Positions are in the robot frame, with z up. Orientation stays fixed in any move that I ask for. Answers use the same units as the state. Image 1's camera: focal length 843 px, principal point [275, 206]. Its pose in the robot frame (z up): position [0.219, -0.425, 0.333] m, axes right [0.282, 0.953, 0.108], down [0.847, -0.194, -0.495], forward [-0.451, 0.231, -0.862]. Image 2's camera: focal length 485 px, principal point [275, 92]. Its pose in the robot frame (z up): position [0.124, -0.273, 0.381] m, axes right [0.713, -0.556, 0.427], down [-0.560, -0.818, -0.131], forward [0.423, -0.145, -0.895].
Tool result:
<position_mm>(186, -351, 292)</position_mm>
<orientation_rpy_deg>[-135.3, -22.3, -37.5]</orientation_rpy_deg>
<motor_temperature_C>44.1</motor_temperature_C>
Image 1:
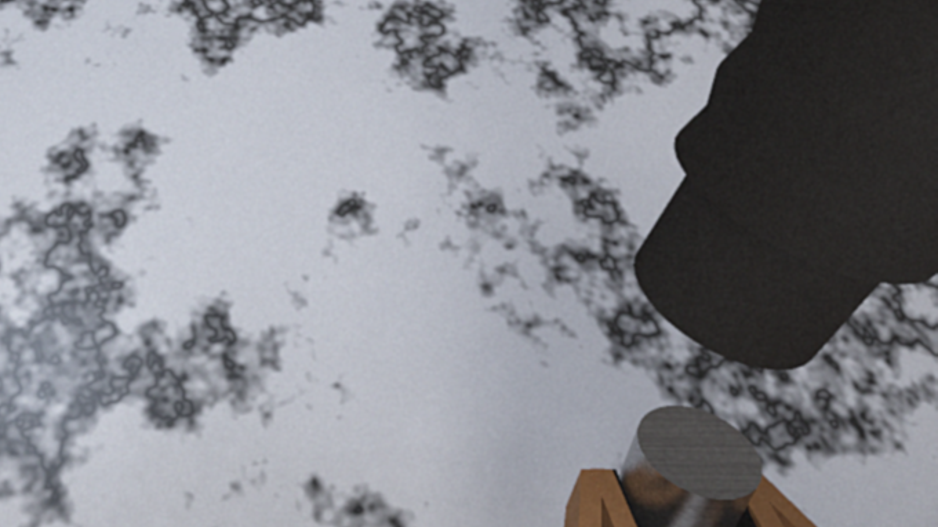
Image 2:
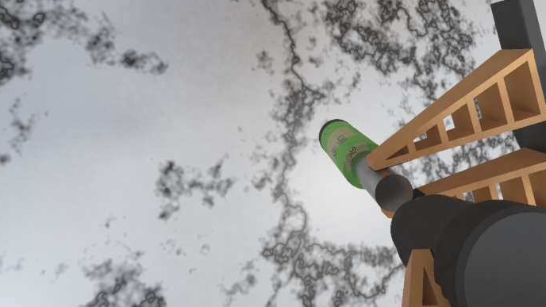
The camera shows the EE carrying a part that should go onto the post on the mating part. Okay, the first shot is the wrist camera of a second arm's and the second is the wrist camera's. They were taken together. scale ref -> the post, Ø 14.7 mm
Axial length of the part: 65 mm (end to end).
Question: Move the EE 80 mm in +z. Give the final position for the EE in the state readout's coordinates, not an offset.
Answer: (186, -351, 372)
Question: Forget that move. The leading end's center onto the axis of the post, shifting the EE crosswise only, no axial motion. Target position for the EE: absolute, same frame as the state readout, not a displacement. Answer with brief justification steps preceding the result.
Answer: Now at (186, -351, 292)
Move by (1, 5, 0)
x: 186 + 1 = 187
y: -351 + 5 = -346
z: 292 + 0 = 292
Answer: (187, -346, 292)
